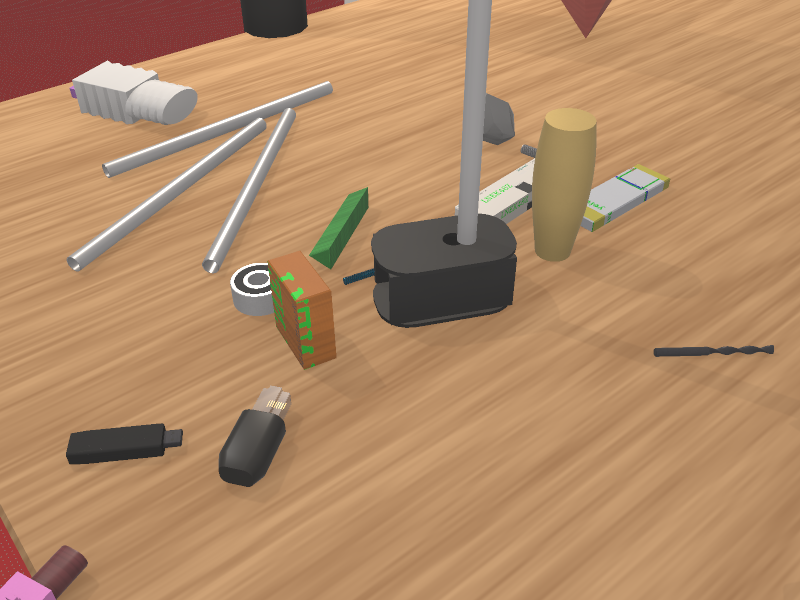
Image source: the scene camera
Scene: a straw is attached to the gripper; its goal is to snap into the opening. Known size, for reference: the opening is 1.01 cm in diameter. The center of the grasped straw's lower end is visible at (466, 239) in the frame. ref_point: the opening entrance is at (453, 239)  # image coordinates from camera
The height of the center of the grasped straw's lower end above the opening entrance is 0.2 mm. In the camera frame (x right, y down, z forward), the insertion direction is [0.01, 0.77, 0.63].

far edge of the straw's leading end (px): (466, 234)
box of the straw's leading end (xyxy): [457, 234, 476, 244]
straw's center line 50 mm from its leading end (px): (472, 143)
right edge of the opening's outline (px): (464, 239)
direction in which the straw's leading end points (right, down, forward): [0.00, 0.77, 0.63]
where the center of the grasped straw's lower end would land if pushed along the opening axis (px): (466, 239)
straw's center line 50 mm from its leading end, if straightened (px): (471, 143)

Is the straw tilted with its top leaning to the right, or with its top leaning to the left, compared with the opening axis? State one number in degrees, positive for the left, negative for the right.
0

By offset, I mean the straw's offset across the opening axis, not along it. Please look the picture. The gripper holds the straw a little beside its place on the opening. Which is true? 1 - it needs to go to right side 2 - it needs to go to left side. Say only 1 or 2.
2

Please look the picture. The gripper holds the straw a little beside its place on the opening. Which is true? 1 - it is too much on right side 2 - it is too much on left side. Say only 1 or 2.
1
